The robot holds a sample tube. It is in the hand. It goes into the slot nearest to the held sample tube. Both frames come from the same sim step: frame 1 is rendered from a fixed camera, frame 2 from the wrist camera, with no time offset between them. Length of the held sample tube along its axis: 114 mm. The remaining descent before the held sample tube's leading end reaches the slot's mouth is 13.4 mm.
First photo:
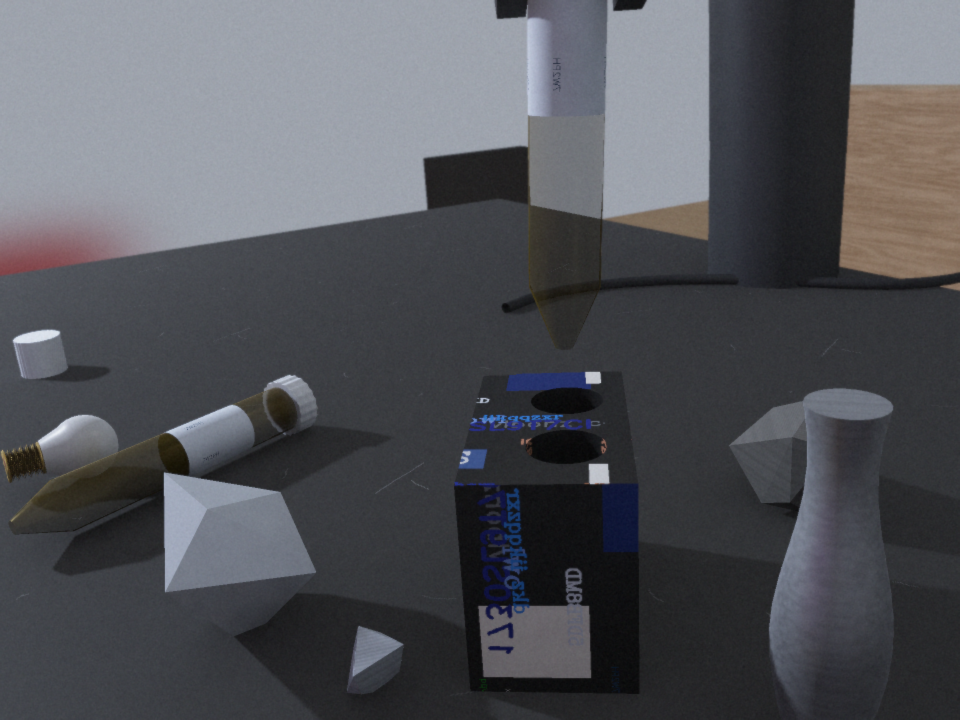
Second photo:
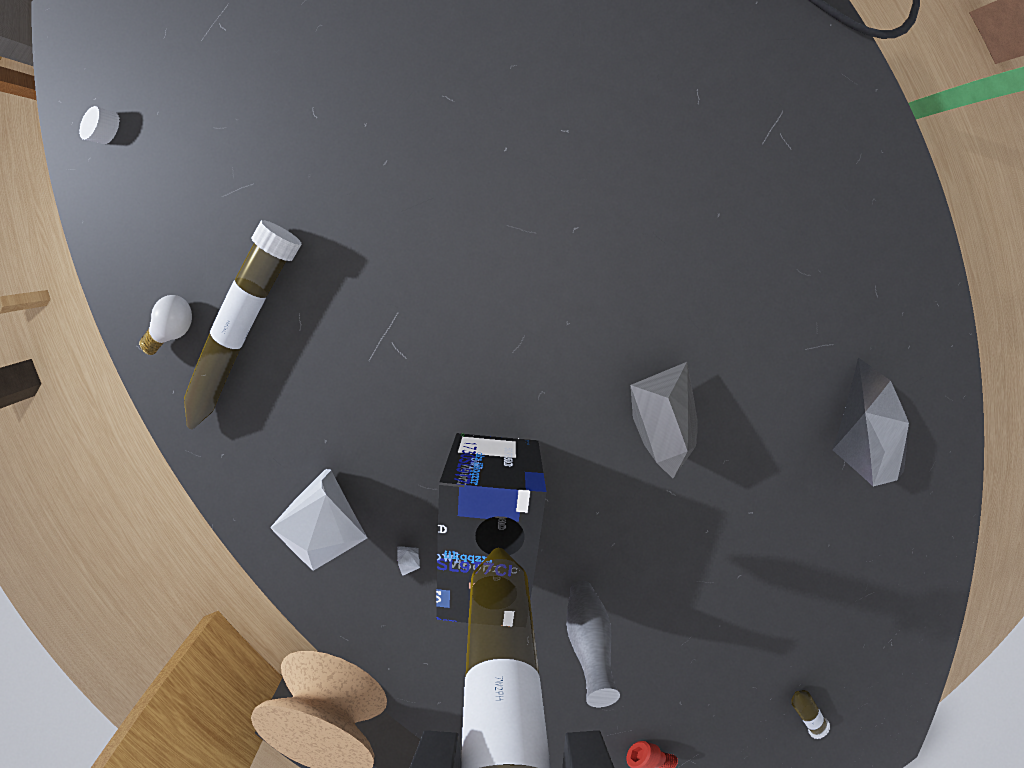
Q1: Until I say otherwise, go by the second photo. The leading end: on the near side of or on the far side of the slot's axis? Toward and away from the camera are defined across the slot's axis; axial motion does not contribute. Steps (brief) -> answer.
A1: The second photo: leading end at (498, 552), slot at (499, 537)
The first photo: leading end at (564, 347), slot at (566, 400)
Let g be the gap along the axis, d the offset away from the second photo's camera, and s the offset to the right in the second photo
s ≈ -0.2 mm
In the second photo it looks 5.5 mm out along the axis: 0.55 g + 0.84 d = 5.5
In the first photo it looks 13.3 mm out along the axis: 0.93 g - 0.37 d + 0.01 s = 13.3
Solving: g = 13.4 mm, d = -2.2 mm
Answer: near side
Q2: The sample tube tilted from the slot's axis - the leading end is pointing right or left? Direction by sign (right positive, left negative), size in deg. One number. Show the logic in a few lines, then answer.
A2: Leading end at (498, 552)
50 mm back along its center line: (501, 663)
If it were straight, that would be at (493, 663)
The difference has a component of 8.3 px right
At about 4.06 px/mm, that's 8.3 / 4.06 = 2.0 mm
Its tail end leans asin(2.0 / 50) = 2° that way, so its leading end points left
Answer: -2
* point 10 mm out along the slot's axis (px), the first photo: (565, 362)
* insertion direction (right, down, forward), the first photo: [0.06, 0.94, 0.32]
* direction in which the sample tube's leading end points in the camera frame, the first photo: [0.02, 0.95, 0.32]
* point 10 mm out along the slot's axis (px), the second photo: (499, 552)
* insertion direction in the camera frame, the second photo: [0.00, -0.23, 0.97]
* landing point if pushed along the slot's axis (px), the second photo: (499, 532)
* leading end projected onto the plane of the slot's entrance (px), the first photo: (565, 397)
